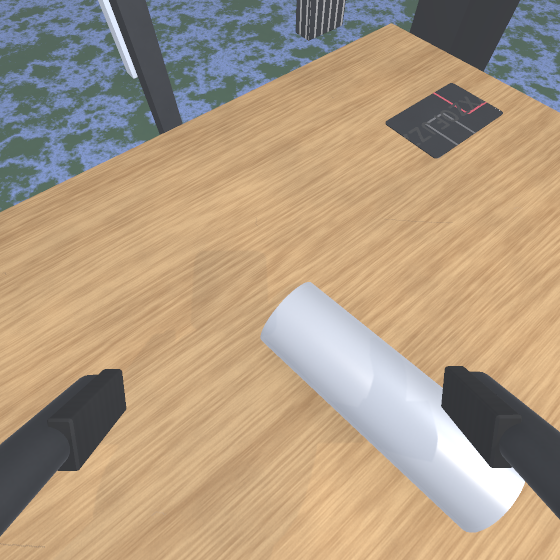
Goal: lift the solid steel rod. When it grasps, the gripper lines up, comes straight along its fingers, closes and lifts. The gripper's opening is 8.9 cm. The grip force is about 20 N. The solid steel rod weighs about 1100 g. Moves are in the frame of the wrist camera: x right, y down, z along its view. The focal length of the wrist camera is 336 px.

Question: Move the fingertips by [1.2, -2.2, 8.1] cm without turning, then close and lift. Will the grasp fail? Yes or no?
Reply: Yes
